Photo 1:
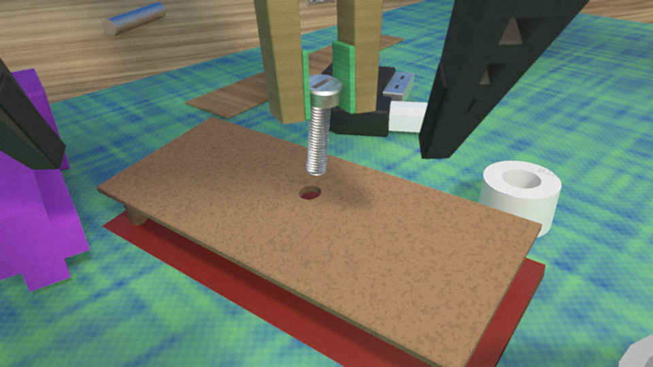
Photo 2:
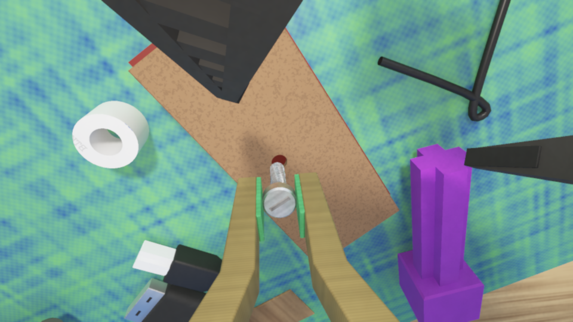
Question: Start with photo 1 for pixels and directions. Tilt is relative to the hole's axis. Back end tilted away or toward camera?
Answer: toward

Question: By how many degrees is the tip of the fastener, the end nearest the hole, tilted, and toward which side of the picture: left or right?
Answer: 8.8° to the left

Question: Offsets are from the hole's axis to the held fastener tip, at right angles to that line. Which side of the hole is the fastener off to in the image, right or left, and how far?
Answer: Right, 2 mm

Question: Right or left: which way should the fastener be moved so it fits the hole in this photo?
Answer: left

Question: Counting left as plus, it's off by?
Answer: -2 mm
